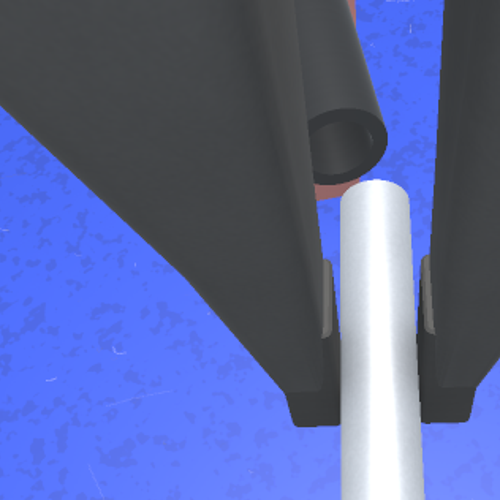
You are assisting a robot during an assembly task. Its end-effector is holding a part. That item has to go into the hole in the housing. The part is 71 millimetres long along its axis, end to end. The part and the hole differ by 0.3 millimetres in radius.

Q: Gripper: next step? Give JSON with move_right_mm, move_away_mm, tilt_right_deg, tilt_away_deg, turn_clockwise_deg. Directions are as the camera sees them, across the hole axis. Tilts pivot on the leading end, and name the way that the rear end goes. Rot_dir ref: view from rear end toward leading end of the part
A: {"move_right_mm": -4.3, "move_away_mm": -2.6, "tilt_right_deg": 11, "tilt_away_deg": 3, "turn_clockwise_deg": 0}
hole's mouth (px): x=337, y=149
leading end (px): x=374, y=204
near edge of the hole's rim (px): x=330, y=123
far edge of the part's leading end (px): x=379, y=226
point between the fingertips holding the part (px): x=379, y=391
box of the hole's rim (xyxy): [303, 121, 372, 174]
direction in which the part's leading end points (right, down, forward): [0.00, -0.91, 0.42]
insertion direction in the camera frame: [-0.19, -0.89, 0.40]
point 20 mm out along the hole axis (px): x=357, y=223
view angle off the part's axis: 49°

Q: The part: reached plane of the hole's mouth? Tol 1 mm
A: no
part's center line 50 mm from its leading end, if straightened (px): x=434, y=421
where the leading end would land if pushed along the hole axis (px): x=359, y=151
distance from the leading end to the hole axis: 5.0 mm
